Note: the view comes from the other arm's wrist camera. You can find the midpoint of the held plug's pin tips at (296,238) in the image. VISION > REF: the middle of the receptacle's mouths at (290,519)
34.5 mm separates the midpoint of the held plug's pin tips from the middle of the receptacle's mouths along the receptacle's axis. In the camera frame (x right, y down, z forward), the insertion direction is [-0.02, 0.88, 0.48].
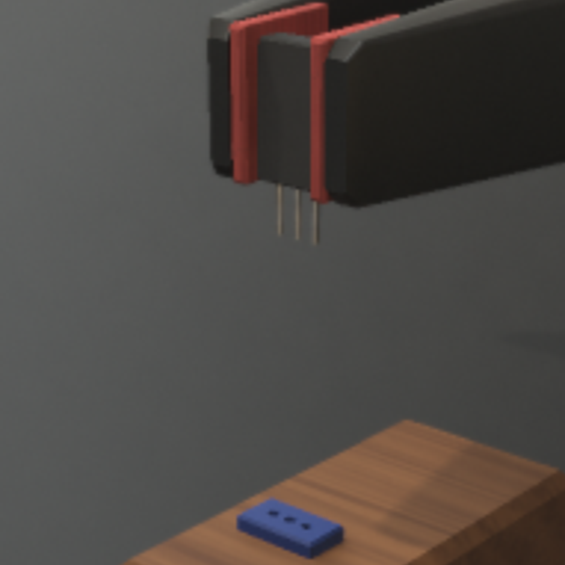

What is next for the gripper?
It's lined up and straight, so slide it straight in.

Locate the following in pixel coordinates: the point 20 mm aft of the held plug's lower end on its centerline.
(301,48)

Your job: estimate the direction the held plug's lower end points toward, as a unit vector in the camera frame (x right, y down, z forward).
[-0.02, 0.88, 0.48]

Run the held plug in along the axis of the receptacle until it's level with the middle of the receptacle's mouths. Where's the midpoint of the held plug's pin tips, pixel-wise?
(290,519)
